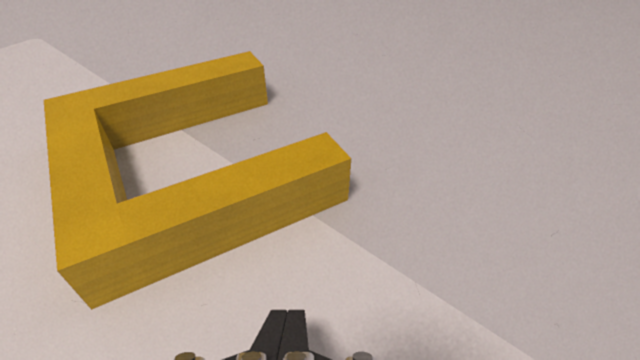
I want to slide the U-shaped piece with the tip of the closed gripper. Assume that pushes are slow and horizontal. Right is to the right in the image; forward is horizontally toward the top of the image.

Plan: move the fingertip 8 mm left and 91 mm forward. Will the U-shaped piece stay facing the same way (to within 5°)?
No.

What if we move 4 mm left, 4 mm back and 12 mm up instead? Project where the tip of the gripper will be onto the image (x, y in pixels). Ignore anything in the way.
[272, 330]

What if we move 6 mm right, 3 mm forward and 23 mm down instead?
[307, 351]
